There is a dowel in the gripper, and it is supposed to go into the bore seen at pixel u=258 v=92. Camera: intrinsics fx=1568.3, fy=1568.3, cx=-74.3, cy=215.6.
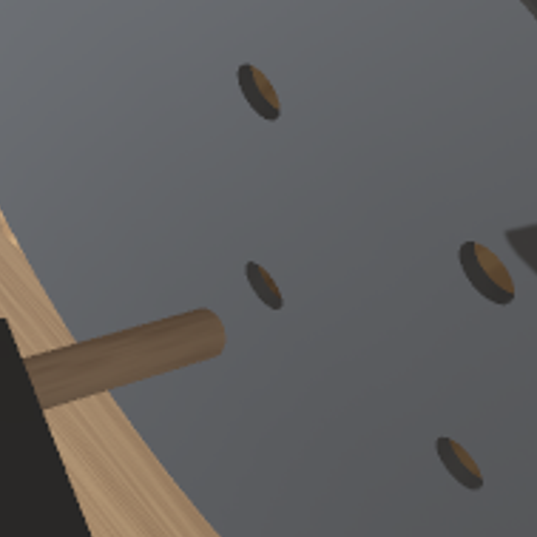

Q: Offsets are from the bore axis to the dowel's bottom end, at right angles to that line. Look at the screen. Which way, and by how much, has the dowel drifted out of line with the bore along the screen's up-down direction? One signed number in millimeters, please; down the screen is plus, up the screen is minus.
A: +19 mm
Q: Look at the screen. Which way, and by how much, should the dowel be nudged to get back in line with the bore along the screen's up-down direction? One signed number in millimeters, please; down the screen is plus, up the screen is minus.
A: -19 mm
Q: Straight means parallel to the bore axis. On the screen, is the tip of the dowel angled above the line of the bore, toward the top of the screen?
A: No
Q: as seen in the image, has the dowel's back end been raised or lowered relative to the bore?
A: it's been raised.
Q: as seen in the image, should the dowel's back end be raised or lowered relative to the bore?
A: it should be lowered.
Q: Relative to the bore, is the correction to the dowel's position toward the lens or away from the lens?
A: Away from the lens
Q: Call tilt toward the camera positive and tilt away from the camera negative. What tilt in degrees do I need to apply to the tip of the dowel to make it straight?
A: +24°
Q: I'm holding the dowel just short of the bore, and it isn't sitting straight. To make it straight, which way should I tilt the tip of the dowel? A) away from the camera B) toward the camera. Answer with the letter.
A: B
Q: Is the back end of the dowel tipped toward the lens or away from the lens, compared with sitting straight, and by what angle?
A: Toward the lens, 24°
